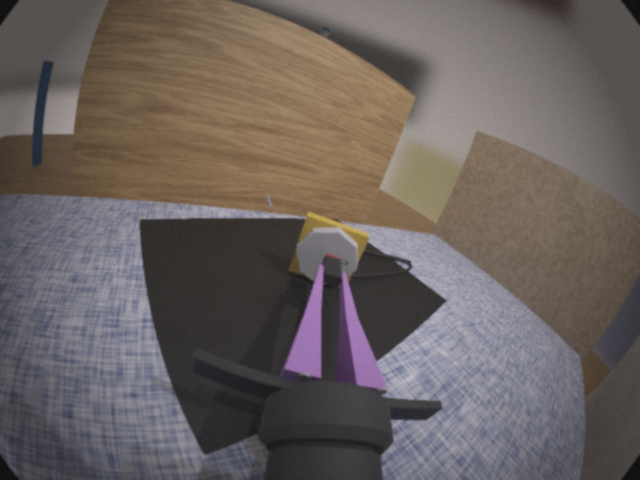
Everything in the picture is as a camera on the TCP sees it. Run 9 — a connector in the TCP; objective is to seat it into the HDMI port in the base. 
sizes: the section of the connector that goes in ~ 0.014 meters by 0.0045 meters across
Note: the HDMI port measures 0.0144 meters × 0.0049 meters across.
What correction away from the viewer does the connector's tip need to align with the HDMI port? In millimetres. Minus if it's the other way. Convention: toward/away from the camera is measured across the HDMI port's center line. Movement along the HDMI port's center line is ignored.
9.7
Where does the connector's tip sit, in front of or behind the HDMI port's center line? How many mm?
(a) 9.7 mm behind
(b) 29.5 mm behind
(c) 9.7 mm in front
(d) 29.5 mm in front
c
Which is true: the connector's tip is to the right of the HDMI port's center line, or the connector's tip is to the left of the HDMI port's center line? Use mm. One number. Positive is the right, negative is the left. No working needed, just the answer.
-9.6
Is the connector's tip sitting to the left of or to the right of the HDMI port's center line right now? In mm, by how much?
Left, 9.6 mm
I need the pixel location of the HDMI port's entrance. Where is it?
x=341, y=261
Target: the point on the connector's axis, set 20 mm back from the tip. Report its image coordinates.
x=331, y=267
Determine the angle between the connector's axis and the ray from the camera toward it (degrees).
28 deg
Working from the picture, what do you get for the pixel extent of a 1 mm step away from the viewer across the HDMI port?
0.9
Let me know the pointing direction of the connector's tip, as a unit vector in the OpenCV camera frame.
[0.05, -0.41, 0.91]
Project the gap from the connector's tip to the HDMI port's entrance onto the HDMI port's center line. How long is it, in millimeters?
8.1 mm
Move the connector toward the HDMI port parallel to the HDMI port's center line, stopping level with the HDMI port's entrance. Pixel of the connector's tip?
x=332, y=253
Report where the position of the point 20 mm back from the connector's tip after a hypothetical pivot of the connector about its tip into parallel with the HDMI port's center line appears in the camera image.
x=331, y=267
